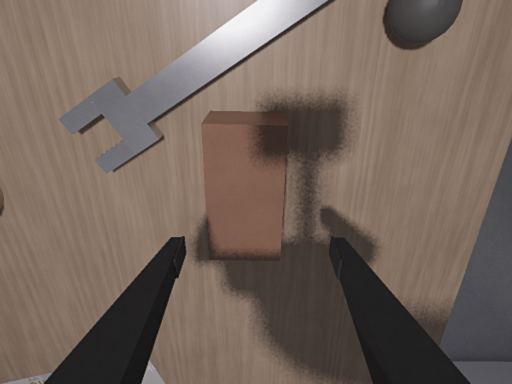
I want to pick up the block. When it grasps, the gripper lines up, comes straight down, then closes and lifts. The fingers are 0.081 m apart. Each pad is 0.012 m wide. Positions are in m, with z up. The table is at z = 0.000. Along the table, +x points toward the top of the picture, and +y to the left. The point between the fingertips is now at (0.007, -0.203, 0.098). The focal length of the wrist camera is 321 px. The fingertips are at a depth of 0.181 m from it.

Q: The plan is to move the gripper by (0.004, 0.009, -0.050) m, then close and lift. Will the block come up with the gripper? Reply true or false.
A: false

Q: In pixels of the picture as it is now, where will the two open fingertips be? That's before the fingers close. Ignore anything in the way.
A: (186, 199) and (302, 199)

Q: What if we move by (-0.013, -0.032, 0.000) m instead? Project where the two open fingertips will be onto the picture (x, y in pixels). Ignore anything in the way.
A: (242, 263) and (382, 263)

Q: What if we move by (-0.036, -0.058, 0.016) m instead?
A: (288, 313) and (431, 314)
